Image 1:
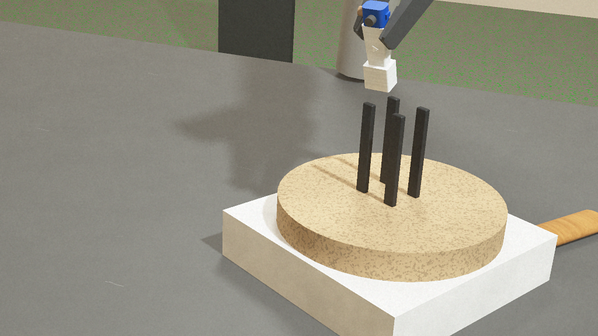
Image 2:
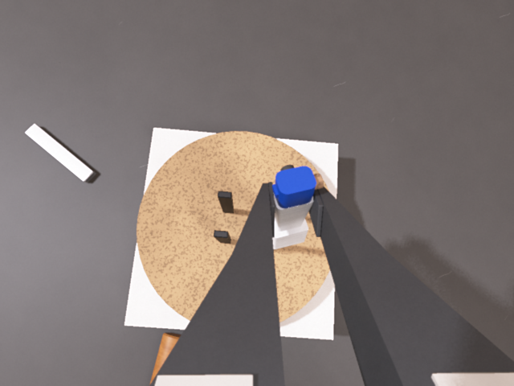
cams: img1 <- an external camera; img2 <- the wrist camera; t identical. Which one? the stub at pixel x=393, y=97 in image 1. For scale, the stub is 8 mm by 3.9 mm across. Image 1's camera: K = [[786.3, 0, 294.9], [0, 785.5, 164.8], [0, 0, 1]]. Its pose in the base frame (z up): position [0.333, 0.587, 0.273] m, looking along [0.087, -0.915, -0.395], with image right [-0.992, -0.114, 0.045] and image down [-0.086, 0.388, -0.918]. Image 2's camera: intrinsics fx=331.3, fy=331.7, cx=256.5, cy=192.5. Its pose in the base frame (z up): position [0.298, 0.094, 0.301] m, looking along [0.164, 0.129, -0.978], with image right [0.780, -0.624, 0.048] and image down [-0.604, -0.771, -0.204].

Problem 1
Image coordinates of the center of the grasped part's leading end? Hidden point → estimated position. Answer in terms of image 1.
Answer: (380, 85)

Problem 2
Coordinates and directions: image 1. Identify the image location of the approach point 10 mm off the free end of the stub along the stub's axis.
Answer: (395, 82)

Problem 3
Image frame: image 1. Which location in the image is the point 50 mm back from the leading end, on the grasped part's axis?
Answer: (376, 16)

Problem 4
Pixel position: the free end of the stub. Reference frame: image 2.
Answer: (265, 237)

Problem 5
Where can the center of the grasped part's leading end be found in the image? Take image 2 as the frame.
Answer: (285, 234)

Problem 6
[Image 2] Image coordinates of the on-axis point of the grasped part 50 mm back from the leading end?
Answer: (294, 189)

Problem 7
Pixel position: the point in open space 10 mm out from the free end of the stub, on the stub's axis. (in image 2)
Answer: (267, 236)

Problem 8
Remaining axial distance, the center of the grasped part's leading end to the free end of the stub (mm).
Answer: 5.7 mm

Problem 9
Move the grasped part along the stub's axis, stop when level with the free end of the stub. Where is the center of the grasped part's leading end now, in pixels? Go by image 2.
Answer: (284, 235)

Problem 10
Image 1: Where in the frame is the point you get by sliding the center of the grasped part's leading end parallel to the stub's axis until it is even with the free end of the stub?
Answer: (380, 93)

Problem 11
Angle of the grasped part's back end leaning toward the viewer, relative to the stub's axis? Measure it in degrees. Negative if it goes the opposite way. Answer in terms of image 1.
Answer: 16

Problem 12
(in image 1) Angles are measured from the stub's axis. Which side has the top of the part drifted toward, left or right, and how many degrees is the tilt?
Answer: Left, 8°

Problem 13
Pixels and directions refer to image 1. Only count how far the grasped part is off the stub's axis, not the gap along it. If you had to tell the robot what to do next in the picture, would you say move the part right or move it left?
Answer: I'd say move it right.

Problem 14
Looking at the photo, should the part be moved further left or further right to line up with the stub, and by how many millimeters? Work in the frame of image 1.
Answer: Further right, 9.1 mm

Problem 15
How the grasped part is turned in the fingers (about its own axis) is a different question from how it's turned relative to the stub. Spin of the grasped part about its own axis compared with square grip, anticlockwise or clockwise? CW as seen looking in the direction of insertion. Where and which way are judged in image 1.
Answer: Anticlockwise

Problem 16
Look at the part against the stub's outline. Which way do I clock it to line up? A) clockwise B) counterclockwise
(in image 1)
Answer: A

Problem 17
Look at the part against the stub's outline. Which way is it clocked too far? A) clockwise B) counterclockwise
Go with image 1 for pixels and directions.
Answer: B

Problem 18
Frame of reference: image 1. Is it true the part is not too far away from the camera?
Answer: No

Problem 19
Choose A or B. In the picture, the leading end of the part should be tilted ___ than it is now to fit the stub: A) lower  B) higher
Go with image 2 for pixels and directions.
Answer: B

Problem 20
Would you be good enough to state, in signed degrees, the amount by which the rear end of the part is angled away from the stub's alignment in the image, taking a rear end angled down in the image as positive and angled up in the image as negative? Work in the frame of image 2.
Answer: -17°
